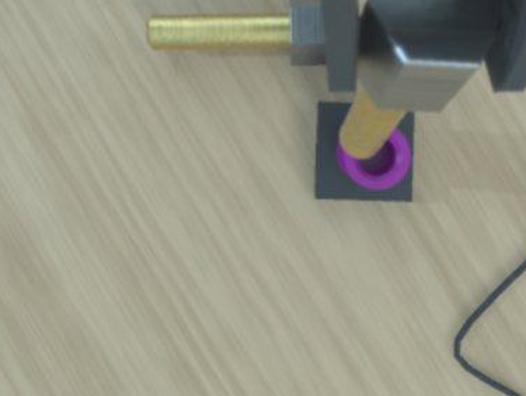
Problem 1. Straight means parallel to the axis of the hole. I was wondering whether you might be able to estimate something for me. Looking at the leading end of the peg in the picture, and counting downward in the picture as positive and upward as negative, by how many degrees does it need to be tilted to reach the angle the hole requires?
-21°
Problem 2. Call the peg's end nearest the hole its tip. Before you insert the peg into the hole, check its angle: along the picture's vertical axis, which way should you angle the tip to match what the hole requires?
Up
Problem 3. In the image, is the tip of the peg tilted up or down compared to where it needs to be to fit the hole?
down
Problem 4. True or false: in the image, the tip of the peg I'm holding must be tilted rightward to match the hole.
True
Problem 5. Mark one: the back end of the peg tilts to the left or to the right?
right
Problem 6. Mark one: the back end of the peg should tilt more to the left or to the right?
left
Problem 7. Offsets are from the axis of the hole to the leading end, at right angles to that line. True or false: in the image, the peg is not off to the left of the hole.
False
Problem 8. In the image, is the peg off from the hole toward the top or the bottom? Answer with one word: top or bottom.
top
